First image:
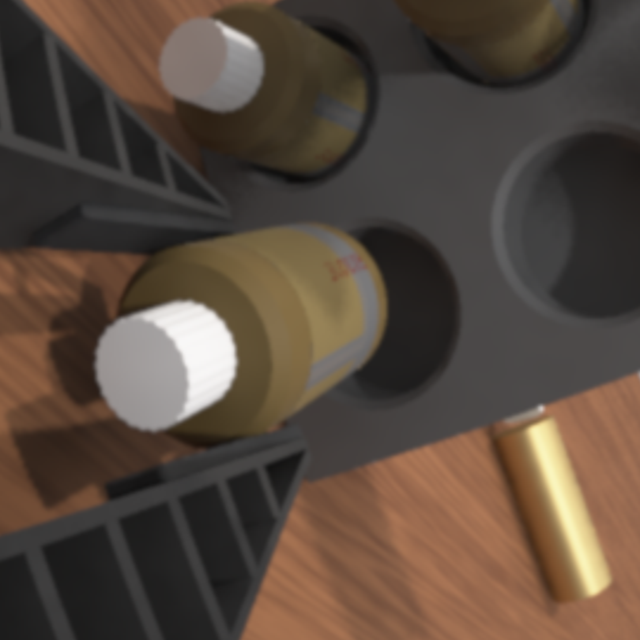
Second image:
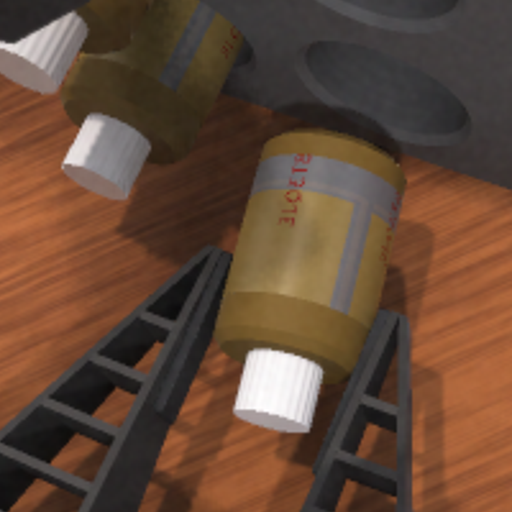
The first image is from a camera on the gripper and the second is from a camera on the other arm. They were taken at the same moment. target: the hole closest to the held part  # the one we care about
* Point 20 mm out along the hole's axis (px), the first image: x=323, y=317
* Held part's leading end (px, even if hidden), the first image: x=314, y=301
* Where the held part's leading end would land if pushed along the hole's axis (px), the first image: x=348, y=300
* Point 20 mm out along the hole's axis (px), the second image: x=344, y=179
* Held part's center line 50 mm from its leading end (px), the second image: x=278, y=391
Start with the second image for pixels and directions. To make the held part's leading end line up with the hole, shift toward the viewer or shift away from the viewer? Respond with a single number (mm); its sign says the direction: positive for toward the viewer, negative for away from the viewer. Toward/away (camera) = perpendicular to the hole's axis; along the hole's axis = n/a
4.2
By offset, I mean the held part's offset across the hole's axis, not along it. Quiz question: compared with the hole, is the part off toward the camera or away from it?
Away from it
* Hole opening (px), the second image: x=382, y=95
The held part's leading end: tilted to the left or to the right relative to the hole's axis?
Left
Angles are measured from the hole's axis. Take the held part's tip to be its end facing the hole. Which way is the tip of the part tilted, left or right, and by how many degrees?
Left, 9 degrees
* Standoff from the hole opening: 15.0 mm
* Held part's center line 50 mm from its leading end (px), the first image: x=166, y=363
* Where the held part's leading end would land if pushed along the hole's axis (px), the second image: x=364, y=96
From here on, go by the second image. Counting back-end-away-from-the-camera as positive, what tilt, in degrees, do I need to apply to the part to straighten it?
3 degrees
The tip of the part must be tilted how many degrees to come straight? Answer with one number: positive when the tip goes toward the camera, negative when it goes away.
+3°
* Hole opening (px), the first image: x=368, y=314
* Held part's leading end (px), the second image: x=336, y=158
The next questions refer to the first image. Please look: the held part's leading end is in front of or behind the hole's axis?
Behind
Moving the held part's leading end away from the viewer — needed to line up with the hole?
No
